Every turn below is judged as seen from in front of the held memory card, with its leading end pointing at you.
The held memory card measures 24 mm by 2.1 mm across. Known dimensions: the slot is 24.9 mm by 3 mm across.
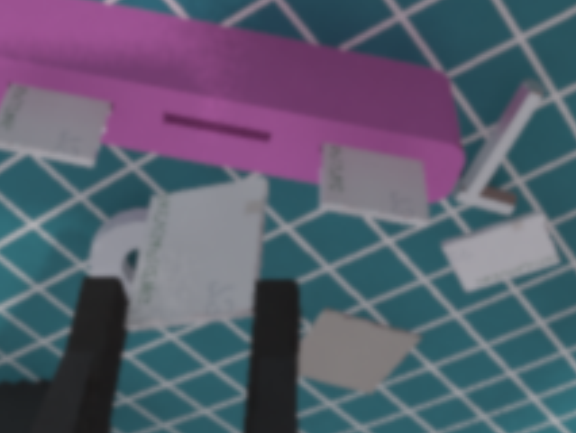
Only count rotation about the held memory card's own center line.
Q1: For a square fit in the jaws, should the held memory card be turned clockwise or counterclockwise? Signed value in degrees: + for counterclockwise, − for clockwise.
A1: 14
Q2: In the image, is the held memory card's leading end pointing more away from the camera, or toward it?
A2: away
